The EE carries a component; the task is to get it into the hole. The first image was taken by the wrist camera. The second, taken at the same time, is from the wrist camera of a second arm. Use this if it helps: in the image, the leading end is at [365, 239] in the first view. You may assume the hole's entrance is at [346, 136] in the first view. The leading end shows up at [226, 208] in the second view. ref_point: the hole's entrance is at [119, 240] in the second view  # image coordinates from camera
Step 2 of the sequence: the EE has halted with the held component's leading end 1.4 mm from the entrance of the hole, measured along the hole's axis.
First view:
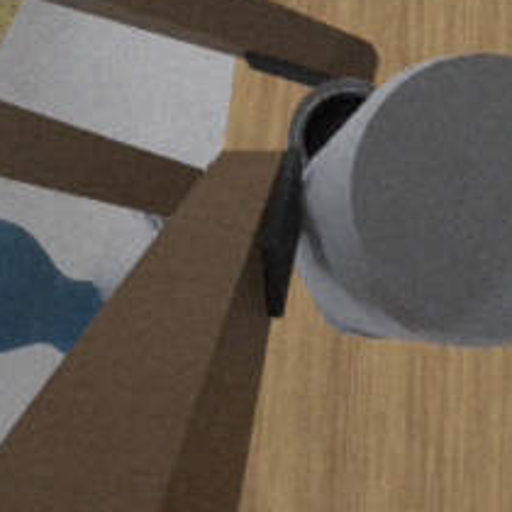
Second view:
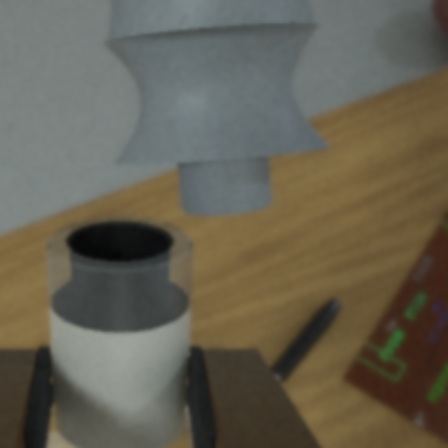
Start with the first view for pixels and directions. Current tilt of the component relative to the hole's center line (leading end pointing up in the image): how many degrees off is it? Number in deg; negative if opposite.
-1
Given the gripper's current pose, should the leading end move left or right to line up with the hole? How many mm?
Left, 2.8 mm
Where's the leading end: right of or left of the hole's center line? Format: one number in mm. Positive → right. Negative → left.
+2.8
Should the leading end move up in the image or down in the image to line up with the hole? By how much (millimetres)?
Up, 14.0 mm
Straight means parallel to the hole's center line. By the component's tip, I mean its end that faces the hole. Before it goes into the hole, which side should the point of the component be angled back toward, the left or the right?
It should be angled back toward the right.
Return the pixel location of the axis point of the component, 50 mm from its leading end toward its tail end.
[465, 203]
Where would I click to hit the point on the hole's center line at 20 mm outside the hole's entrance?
[332, 112]
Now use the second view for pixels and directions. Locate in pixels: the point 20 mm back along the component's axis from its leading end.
[212, 39]
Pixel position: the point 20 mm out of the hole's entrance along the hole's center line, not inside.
[119, 64]
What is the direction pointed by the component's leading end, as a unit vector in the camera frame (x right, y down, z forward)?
[0.09, 0.98, 0.15]
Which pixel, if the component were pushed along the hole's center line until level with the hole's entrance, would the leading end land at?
[225, 219]
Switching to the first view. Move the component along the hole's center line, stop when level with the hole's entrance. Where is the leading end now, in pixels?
[366, 240]
